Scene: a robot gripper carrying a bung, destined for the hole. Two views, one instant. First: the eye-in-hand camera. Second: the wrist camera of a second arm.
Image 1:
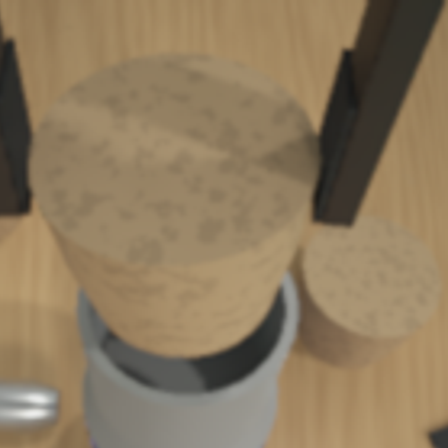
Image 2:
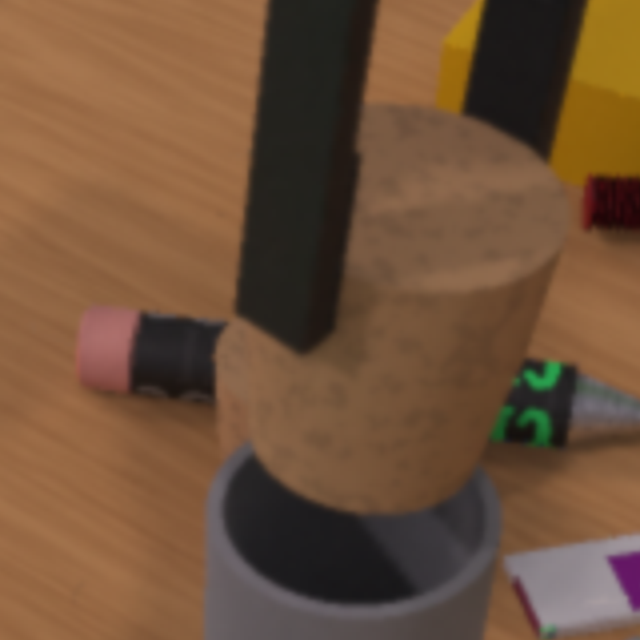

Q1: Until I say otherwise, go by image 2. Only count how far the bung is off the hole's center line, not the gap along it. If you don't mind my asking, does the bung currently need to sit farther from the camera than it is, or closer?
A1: closer
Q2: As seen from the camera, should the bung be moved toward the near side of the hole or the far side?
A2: near
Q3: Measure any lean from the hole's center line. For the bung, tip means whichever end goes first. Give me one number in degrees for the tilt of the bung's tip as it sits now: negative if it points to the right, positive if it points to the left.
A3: +4.9°
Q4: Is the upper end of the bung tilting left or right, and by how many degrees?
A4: Right, 4.9 degrees
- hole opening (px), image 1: (187,304)
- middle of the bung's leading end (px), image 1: (183,277)
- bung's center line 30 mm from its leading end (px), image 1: (174,168)
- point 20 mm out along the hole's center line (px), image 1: (192,253)
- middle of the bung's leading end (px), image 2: (363,434)
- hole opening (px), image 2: (353,511)
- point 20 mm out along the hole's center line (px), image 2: (365,387)
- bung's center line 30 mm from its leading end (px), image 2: (405,226)
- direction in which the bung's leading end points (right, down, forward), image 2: [-0.07, 0.63, 0.77]
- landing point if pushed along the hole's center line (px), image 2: (357,505)
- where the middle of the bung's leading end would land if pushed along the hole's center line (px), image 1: (181,306)
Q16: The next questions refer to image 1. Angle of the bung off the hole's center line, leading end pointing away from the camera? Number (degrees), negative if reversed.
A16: -3.1
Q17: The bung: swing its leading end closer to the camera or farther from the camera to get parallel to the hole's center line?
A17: farther
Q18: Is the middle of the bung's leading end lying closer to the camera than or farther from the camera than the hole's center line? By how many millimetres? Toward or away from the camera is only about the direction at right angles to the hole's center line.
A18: closer, 0.4 mm
